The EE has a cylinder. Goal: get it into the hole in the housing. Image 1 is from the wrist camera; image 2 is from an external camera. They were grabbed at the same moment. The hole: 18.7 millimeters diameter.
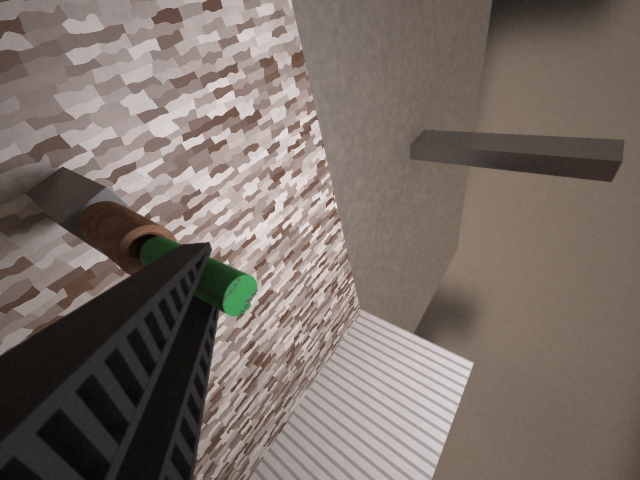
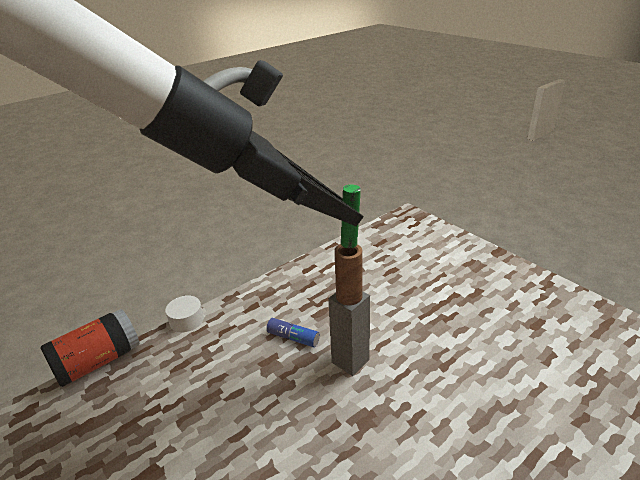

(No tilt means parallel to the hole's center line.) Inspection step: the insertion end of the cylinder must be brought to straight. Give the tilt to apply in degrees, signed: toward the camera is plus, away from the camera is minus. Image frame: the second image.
-2°
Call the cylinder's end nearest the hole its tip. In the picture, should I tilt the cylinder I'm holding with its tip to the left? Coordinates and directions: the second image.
No
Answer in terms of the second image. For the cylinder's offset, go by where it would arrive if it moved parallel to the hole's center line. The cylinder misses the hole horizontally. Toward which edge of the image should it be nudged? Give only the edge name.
left
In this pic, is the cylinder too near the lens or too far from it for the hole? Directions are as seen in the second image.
Too far
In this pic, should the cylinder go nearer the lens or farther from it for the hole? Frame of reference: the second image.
Nearer
